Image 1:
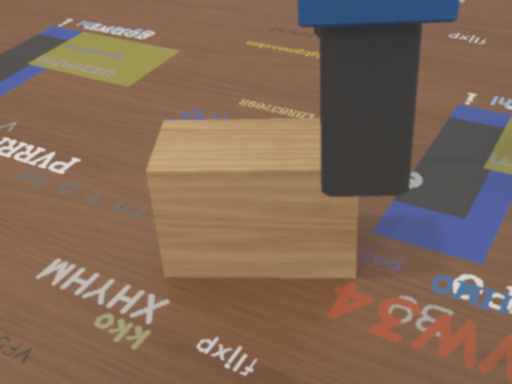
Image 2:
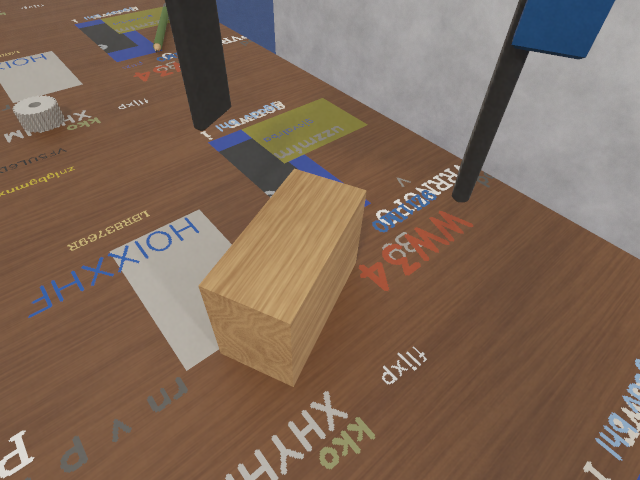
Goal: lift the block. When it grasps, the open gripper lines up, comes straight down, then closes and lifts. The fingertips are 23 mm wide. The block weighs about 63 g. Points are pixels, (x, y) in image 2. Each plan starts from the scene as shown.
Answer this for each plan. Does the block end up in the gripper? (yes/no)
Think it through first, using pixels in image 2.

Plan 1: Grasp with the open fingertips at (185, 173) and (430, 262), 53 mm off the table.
Way in: clear.
Between the pads: nothing. They close 7 mm short of it.
Answer: no

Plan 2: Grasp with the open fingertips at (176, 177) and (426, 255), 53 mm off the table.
Way in: clear.
Between the pads: nothing. They close 7 mm short of it.
Answer: no
